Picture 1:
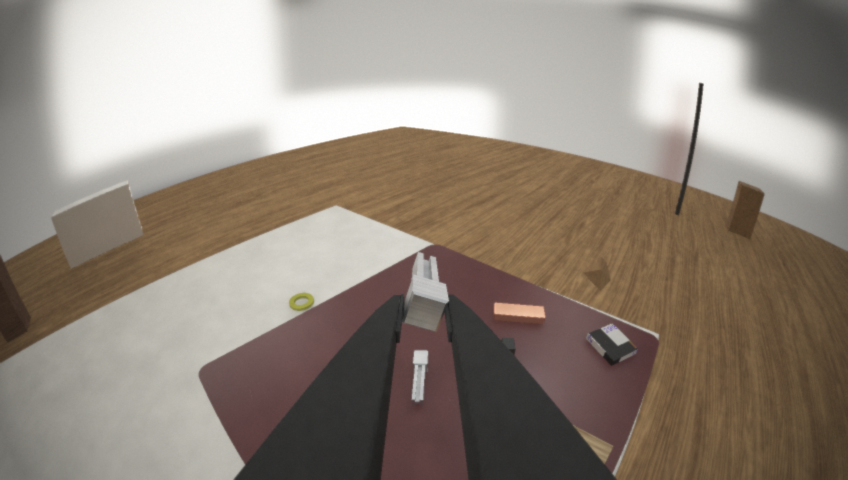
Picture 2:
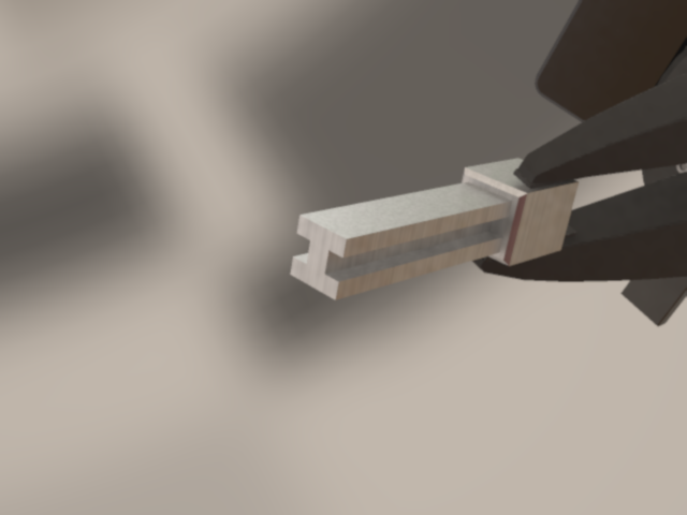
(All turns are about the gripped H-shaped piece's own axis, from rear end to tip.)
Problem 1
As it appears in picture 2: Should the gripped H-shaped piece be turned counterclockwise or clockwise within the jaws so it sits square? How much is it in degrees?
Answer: 18 deg clockwise
